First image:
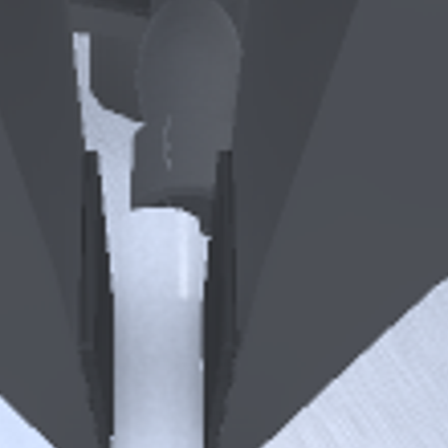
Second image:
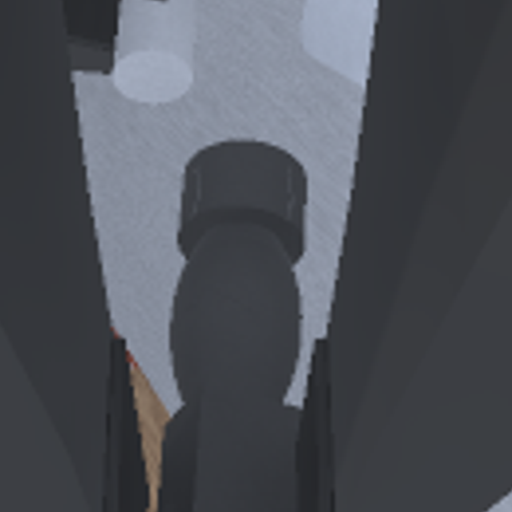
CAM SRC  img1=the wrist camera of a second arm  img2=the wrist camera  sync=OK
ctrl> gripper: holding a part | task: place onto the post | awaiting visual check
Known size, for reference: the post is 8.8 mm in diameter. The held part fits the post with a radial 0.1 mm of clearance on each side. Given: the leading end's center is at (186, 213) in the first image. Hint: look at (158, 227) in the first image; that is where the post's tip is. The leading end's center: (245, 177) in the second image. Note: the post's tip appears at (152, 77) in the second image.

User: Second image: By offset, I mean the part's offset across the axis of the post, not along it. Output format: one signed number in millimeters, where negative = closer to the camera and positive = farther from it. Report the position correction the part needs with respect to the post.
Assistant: -7

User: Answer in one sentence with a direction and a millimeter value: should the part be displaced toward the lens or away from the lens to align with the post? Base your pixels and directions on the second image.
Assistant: It should be displaced 7 mm toward the lens.

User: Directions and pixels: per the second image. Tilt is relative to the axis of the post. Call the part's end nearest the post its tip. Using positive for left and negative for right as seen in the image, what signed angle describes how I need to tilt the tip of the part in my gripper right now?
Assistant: 2°

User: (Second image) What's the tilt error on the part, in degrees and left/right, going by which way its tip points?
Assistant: 2° right
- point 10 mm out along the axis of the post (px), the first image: (158, 151)
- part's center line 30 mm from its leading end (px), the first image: (192, 25)
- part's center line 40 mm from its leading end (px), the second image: (226, 485)
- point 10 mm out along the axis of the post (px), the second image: (148, 135)
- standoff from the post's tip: 9 mm
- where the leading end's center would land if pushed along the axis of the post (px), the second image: (245, 123)
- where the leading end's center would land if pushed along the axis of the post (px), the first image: (187, 280)

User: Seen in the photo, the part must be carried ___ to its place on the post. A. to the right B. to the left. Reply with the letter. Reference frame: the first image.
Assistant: B

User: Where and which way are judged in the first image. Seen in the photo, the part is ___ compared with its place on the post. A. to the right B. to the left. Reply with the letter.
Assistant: A

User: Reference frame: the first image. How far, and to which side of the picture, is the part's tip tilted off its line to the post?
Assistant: 2° to the left

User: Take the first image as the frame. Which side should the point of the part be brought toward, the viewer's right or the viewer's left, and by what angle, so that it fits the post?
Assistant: The viewer's right, 2°
